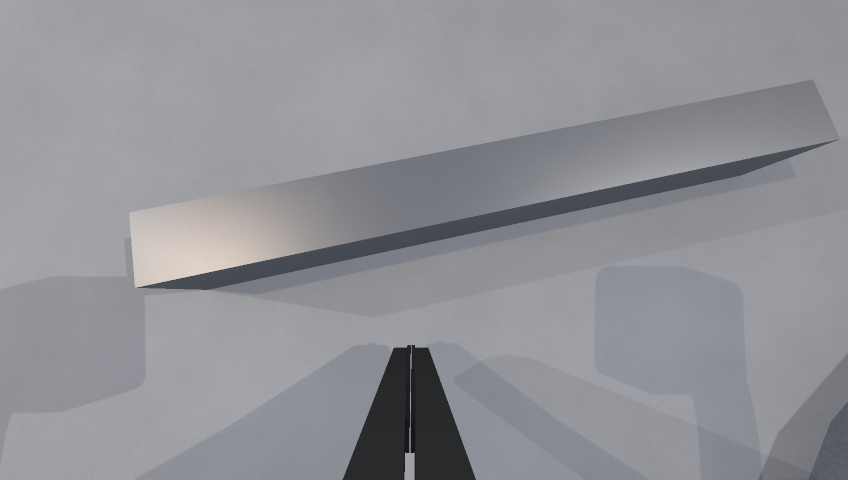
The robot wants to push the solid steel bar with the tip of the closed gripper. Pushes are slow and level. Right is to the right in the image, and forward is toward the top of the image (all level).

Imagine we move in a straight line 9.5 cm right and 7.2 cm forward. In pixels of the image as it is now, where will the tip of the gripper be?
(694, 134)

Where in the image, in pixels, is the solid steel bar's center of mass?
(494, 190)

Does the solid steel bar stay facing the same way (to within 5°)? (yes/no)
no

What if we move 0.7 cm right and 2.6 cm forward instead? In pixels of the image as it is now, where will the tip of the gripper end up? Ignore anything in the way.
(434, 269)

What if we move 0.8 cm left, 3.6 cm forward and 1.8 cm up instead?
(381, 226)
